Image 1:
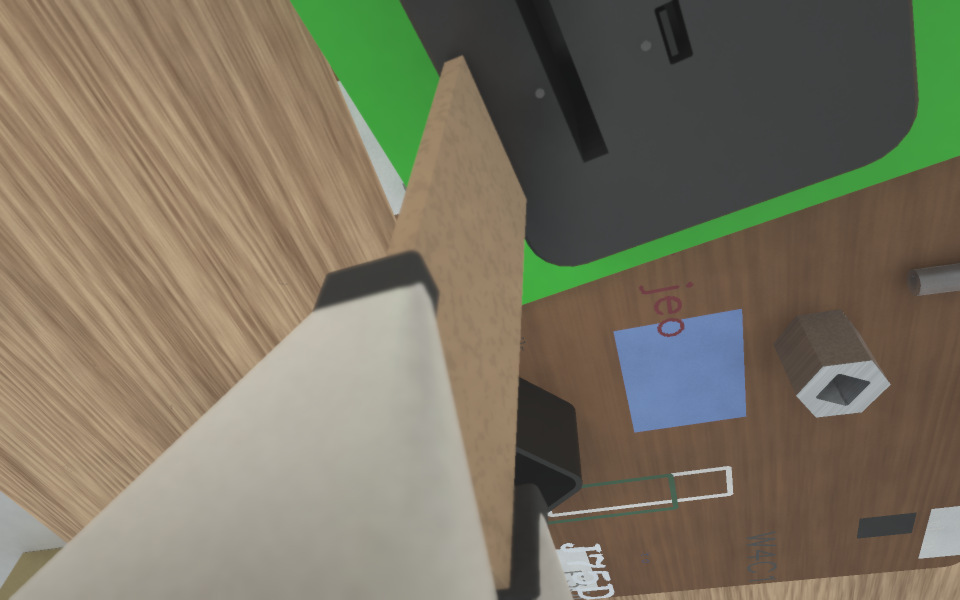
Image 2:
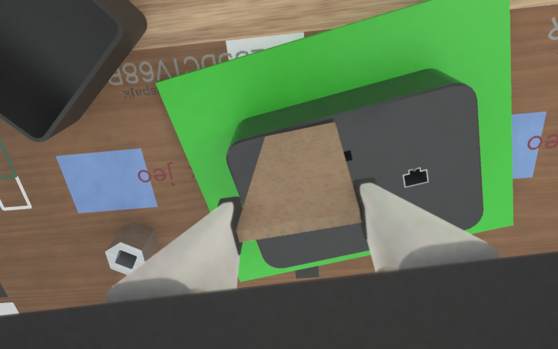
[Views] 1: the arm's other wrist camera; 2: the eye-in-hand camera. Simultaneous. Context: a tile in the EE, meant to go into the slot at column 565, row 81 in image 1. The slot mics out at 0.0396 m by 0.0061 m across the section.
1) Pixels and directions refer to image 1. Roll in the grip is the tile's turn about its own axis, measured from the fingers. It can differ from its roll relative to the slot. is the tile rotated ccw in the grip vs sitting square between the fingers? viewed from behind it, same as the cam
yes
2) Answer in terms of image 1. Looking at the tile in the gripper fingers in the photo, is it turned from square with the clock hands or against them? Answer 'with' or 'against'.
against
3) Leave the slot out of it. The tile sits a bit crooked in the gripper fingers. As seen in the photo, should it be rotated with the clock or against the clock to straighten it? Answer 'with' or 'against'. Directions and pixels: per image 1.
with
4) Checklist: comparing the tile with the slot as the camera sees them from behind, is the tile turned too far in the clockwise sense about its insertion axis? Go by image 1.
Yes
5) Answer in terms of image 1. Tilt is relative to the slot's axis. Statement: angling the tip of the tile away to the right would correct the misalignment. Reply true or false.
false
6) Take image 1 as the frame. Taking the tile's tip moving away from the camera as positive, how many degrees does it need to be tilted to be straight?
2.4°
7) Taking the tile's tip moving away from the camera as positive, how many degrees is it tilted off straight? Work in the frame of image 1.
-2.4°
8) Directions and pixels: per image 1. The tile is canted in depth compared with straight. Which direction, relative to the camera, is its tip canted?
Toward the camera
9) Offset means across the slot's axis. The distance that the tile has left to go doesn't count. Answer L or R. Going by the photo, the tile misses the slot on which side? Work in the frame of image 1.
L
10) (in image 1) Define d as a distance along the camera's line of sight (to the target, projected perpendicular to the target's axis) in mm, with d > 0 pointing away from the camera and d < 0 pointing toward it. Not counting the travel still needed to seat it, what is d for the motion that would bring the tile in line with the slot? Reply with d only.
-11.0
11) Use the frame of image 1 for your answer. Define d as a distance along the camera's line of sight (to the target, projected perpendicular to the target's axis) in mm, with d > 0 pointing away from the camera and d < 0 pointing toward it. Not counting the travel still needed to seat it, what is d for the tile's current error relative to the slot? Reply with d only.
11.0
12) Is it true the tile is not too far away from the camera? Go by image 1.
No
